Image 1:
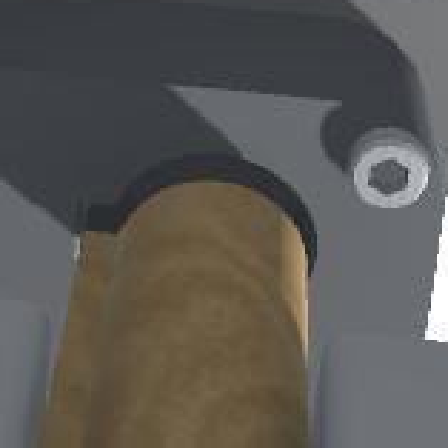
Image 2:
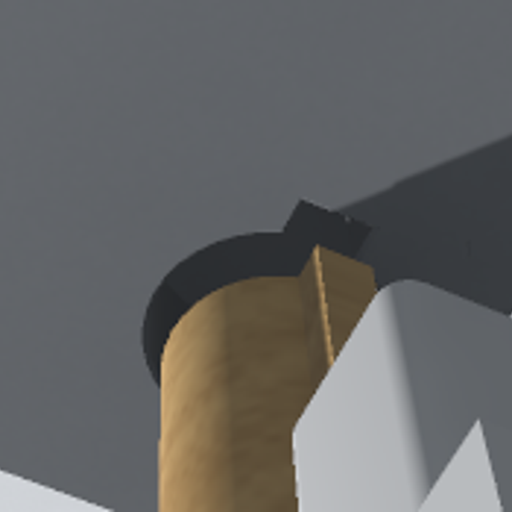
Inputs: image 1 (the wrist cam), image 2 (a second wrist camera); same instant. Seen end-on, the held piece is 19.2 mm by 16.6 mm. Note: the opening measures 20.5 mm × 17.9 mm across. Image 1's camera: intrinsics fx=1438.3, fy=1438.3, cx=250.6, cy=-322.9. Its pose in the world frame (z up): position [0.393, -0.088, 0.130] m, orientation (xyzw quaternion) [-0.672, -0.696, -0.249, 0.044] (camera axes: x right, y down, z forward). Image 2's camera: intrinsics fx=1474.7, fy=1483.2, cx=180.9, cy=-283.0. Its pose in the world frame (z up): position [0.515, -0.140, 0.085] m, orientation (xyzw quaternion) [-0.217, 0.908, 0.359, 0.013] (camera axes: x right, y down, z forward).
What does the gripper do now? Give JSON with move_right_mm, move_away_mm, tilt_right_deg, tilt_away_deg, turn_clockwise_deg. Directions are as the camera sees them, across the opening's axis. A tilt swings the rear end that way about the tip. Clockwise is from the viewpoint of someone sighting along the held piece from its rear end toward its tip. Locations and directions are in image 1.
{"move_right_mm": 0.0, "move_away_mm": 0.5, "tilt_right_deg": 0, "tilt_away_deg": 0, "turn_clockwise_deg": 0}
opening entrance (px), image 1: (211, 244)
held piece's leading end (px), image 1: (210, 264)
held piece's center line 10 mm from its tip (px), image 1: (203, 348)
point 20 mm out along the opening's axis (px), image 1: (197, 419)
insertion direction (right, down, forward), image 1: [0.03, -0.27, 0.96]
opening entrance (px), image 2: (267, 337)
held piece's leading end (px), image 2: (275, 372)
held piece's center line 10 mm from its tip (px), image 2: (285, 483)
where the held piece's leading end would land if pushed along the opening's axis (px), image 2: (273, 339)
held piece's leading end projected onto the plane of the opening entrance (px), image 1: (212, 240)
